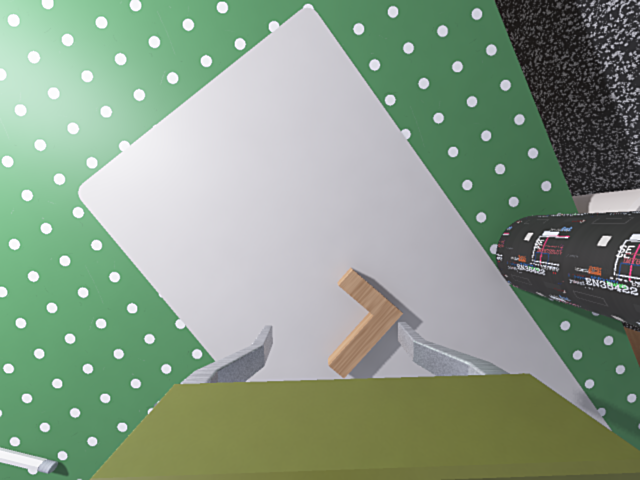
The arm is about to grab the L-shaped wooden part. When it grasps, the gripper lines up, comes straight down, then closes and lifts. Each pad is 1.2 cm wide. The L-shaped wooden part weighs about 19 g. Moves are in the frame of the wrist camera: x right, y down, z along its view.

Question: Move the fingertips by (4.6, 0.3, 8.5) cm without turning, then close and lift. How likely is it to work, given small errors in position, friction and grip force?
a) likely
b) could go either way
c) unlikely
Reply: a
